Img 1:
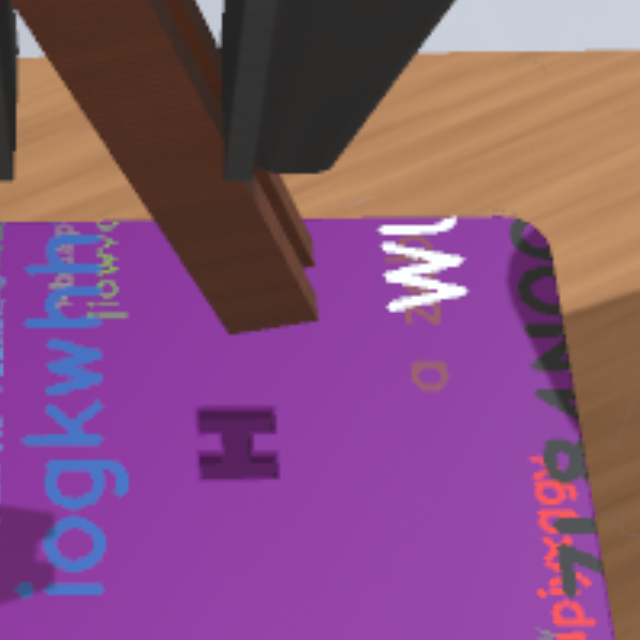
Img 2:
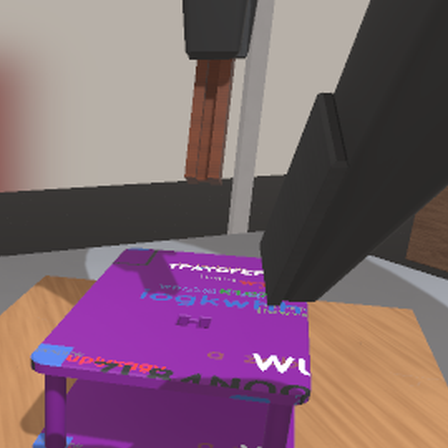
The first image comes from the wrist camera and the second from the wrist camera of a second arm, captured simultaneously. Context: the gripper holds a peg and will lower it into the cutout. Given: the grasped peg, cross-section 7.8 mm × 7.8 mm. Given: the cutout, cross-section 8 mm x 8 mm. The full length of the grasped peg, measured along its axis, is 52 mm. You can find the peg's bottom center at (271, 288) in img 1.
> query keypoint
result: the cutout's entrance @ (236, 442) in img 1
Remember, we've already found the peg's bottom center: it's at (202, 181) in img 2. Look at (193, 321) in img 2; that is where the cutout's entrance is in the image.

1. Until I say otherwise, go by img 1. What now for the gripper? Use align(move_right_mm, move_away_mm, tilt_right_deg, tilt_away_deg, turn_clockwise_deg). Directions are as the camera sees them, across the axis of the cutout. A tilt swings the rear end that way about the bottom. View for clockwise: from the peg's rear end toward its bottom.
align(-0.7, 0.6, 19, 5, -1)
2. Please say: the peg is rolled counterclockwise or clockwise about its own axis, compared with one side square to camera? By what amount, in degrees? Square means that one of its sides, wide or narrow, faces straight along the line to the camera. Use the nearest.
clockwise, 23°
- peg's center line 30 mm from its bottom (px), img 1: (161, 93)
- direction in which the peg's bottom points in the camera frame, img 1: [0.34, 0.40, 0.85]
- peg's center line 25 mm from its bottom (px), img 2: (215, 69)
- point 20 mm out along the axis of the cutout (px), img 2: (200, 243)
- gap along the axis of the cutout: 35 mm
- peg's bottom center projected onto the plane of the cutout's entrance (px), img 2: (190, 321)
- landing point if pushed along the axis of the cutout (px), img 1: (242, 448)
